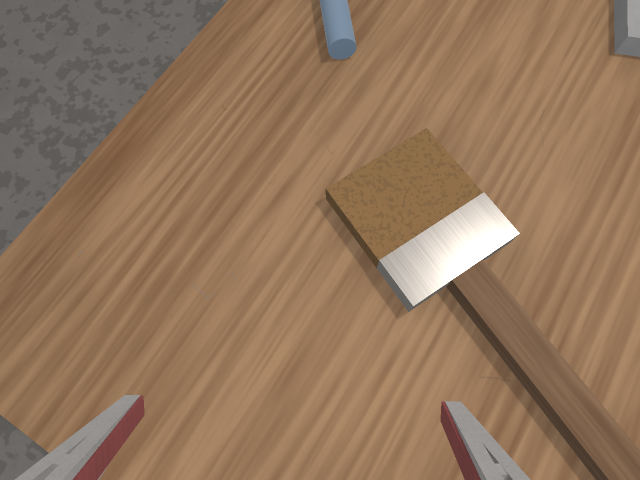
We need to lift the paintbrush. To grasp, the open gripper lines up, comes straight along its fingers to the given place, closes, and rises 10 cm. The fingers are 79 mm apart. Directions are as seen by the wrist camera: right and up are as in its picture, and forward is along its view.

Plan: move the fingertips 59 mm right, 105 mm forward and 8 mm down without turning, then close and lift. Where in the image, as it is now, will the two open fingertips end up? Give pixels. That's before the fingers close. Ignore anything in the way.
(344, 345) and (506, 348)

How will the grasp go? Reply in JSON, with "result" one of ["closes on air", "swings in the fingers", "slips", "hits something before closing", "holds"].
{"result": "hits something before closing"}

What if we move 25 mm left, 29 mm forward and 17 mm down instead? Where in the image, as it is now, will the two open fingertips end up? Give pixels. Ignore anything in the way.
(101, 424) and (340, 429)

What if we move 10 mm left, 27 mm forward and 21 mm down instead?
(143, 441) and (386, 446)

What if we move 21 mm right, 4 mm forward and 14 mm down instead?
(223, 452) and (513, 459)
